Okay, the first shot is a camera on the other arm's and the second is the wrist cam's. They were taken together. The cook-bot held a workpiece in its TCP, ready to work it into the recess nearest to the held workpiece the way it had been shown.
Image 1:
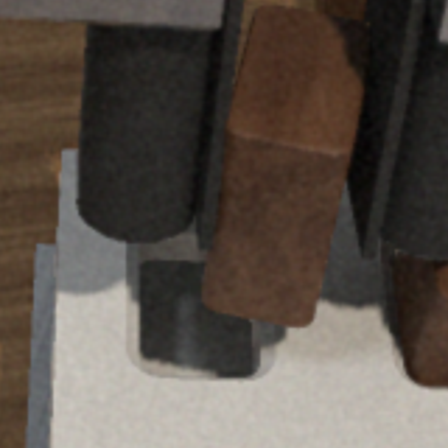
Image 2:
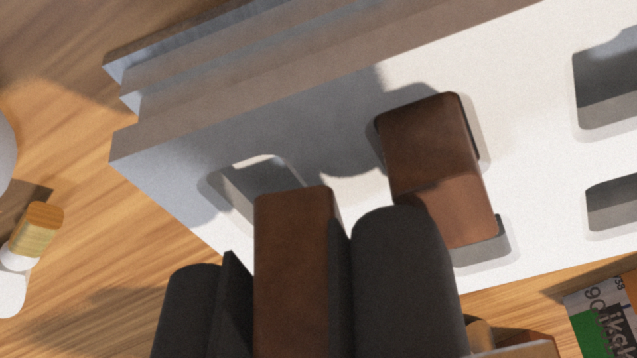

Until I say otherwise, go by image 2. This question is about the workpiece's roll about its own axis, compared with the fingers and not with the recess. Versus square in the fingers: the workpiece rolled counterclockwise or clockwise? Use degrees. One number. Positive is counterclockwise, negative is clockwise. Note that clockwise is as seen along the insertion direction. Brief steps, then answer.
Across its leading end, its midline runs from (267, 227) to (341, 215)
Square in the fingers, that would run from (270, 231) to (339, 211)
So it's rolled about 12° clockwise
So: -12
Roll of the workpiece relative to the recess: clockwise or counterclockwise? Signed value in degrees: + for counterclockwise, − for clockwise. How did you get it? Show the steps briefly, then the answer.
Across its leading end, its midline runs from (267, 227) to (341, 215)
Matched to the recess, that would run from (270, 231) to (339, 211)
So it's rolled about 12° clockwise
So: -12
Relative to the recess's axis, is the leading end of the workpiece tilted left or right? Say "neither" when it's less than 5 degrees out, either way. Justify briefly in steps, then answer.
Leading end at (304, 221)
20 mm back along its center line: (310, 325)
If it were straight, that would be at (312, 324)
The difference has a component of 2.3 px left
At about 6.11 px/mm, that's 2.3 / 6.11 = 0.4 mm
Its tail end leans asin(0.4 / 20) = 1° that way, so its leading end points right
So: neither
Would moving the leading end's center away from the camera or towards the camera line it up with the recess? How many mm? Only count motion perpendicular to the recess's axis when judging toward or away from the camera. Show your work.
Image 2: leading end at (304, 221), recess at (266, 202)
Image 1: leading end at (269, 254), recess at (199, 294)
Let g be the gap along the axis, d the offset away from image 2's camera, and s the offset to the right in image 2
s ≈ 7.0 mm
In image 2 it looks 3.9 mm out along the axis: 0.82 g + 0.57 d - 0.02 s = 3.9
In image 1 it looks 6.4 mm out along the axis: 0.64 g - 0.74 d - 0.2 s = 6.4
Solving: g = 7.7 mm, d = -3.9 mm
So: away, 3.9 mm
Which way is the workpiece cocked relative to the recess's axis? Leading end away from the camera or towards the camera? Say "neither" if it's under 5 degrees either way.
neither
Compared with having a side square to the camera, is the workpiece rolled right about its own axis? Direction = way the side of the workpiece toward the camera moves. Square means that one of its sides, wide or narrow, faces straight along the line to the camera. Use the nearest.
no
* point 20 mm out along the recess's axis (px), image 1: (217, 188)
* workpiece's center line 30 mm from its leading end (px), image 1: (301, 78)
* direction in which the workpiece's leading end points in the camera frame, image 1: [-0.06, 0.64, 0.77]
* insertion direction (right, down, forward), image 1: [-0.08, 0.64, 0.76]
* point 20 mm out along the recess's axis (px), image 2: (269, 295)
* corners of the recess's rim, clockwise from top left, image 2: (199, 182), (274, 157), (325, 219), (259, 239)
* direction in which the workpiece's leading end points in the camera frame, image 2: [-0.07, -0.81, 0.59]
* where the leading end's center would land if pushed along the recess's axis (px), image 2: (301, 188)
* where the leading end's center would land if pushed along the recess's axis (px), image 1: (261, 293)
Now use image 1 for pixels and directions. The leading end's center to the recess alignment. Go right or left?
left
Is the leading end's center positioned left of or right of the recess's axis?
right
